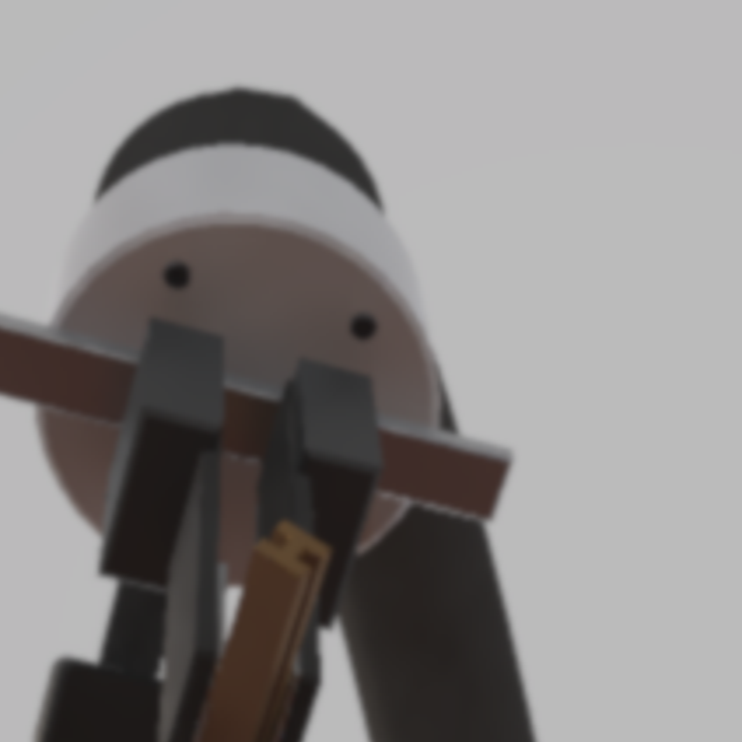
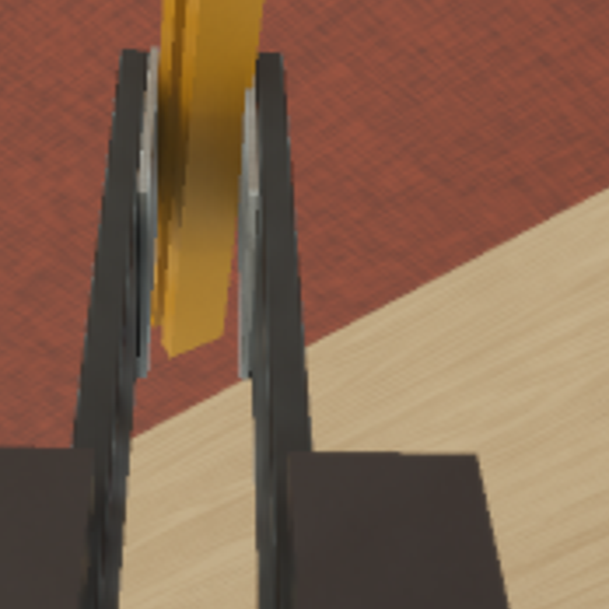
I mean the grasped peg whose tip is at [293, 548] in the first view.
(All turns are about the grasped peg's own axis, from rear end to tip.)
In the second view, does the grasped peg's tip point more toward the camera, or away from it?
Away

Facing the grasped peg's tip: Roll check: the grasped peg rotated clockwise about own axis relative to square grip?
Yes

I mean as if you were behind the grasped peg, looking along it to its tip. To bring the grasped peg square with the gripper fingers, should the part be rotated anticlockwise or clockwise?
Clockwise
